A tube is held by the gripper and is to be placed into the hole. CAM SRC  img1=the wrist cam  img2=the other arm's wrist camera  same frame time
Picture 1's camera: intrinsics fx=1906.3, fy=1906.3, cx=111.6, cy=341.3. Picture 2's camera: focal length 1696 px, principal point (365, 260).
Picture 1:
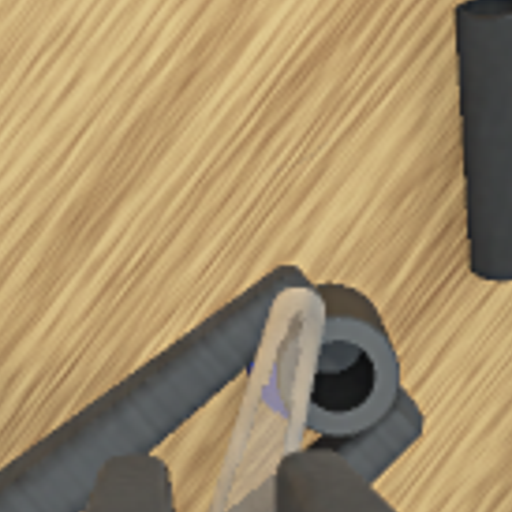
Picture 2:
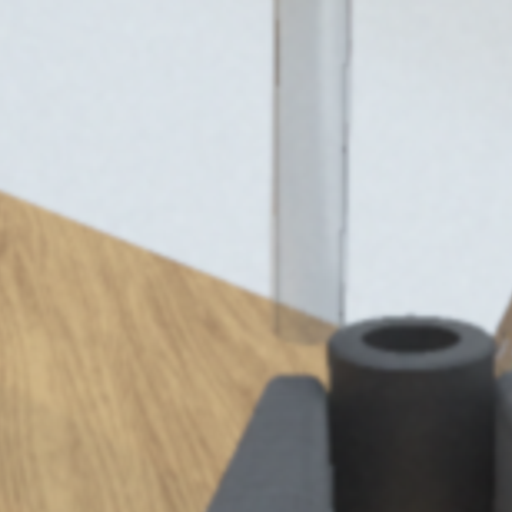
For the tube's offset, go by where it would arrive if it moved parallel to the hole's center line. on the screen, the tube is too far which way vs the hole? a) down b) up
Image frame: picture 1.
b
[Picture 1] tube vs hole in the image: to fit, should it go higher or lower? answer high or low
low
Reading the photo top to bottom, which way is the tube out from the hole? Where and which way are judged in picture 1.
Toward the top
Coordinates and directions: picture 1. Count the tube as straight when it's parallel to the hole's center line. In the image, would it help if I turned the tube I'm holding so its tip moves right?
No
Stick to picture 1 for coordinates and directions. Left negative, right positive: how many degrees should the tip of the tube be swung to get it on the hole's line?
-4°
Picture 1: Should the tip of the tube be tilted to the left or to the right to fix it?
The tip should be tilted to the left.
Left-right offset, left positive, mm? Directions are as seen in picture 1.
5.2 mm
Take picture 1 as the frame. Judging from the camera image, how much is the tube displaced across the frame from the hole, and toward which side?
5.2 mm toward the left
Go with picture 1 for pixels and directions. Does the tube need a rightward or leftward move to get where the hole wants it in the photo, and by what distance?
Rightward, 5.2 mm
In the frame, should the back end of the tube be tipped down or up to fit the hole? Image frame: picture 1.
up
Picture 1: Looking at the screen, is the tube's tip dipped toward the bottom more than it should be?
No
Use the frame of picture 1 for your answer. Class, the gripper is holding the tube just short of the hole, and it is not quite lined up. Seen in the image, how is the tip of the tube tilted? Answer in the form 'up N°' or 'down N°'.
up 6°
